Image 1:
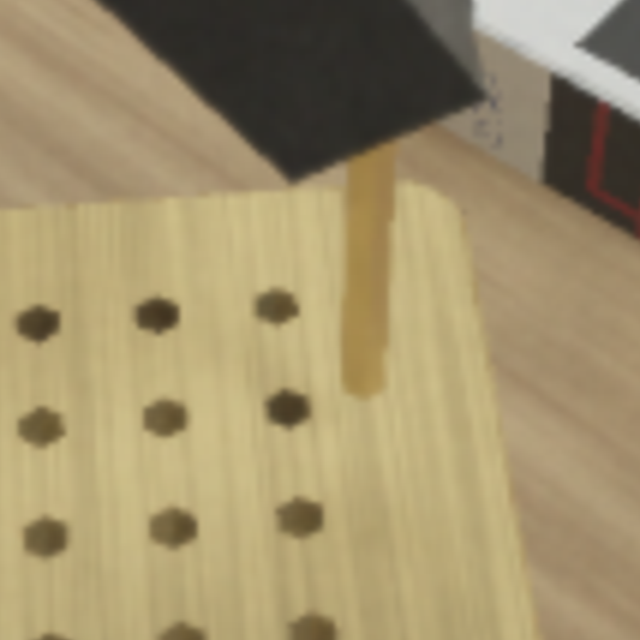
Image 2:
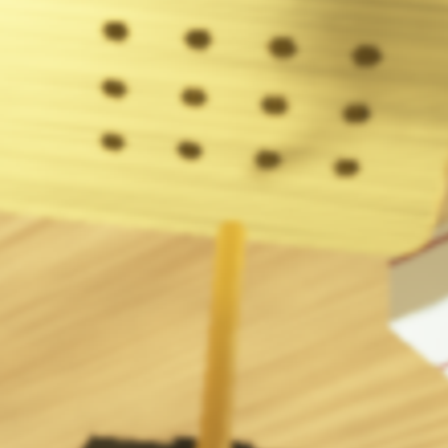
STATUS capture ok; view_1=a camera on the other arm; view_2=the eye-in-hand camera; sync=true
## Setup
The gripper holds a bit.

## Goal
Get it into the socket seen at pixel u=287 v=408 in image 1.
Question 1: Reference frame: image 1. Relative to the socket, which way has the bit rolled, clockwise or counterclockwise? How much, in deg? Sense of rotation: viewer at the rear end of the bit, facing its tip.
Unclear from this view: somewhere between 24 degrees clockwise and 10 degrees counterclockwise. I'd look again from closer, or from another side.
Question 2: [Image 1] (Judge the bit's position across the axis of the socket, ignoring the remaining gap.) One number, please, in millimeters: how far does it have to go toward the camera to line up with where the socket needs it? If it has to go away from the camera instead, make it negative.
-2.4 mm
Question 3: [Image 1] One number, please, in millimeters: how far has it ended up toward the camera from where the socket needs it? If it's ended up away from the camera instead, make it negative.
+2.4 mm
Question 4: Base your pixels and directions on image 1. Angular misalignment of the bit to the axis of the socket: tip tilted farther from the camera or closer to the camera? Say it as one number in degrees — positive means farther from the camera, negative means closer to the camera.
-1
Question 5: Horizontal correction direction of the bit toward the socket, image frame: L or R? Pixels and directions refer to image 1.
L
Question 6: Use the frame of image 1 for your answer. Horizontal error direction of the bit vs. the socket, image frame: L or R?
R
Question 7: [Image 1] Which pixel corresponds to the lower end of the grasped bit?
(362, 383)
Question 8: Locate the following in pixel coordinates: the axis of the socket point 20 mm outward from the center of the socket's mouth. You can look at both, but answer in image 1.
(288, 206)
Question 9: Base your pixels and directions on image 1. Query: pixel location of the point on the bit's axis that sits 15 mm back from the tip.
(368, 223)
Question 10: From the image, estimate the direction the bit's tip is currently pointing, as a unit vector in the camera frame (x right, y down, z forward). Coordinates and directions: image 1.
[-0.01, 0.71, 0.70]
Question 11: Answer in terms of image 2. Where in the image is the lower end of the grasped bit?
(232, 226)
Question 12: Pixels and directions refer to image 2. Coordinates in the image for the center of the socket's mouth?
(267, 159)
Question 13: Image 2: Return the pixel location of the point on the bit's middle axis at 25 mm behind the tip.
(215, 426)
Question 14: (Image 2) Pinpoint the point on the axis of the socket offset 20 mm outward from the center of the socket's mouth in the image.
(255, 306)
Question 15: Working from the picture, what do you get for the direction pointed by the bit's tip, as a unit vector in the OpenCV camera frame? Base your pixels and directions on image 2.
[0.14, -0.68, 0.72]
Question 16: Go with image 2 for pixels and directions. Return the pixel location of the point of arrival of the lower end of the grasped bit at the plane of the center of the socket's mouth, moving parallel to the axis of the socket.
(236, 184)
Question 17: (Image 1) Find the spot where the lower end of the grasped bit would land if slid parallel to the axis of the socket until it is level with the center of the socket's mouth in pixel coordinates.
(360, 441)
